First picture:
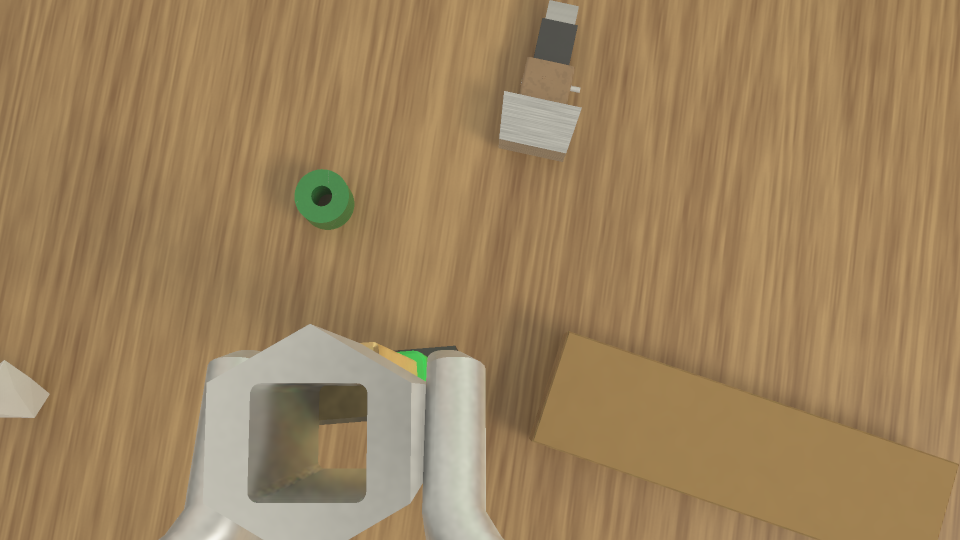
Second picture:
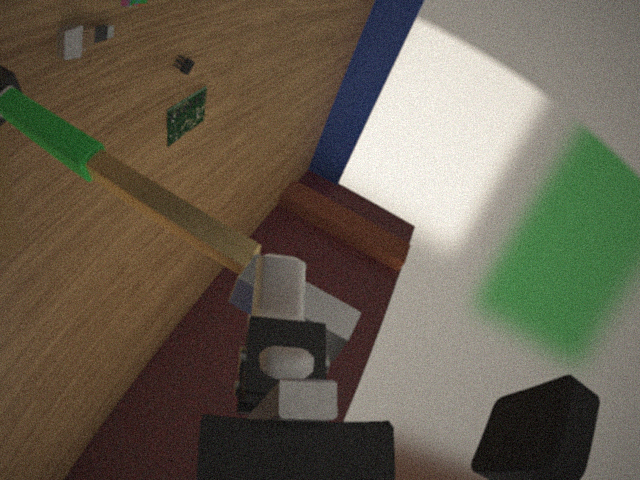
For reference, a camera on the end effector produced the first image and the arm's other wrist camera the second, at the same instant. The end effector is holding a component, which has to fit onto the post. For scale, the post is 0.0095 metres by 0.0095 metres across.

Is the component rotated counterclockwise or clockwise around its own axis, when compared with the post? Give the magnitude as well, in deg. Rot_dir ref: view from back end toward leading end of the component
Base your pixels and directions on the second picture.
clockwise, 5 degrees

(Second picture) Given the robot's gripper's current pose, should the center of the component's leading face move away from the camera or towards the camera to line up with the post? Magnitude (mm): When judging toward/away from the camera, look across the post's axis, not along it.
0 mm

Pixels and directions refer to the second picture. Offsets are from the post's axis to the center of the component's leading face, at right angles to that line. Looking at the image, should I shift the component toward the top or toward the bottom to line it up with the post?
Shift it toward the top of the image.

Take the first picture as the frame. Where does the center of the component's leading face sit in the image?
(359, 426)

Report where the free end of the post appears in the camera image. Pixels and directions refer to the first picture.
(341, 383)

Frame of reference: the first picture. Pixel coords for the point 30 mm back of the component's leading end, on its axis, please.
(321, 438)

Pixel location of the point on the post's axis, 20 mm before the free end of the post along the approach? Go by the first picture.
(314, 382)

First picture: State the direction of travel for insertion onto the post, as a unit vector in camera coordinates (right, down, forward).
[0.00, 0.12, 0.99]

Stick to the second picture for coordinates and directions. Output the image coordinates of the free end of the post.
(253, 262)

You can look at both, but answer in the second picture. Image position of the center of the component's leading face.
(244, 277)

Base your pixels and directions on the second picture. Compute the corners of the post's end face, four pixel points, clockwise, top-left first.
(260, 246), (259, 257), (246, 277), (246, 266)

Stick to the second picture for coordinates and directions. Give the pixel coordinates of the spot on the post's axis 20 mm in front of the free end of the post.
(307, 293)

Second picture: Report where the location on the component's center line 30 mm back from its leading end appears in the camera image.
(326, 324)

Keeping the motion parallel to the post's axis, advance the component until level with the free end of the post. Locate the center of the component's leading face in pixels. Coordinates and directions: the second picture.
(244, 277)

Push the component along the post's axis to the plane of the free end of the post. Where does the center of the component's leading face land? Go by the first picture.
(360, 426)

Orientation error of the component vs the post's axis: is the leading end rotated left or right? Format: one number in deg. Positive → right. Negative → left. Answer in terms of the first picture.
0
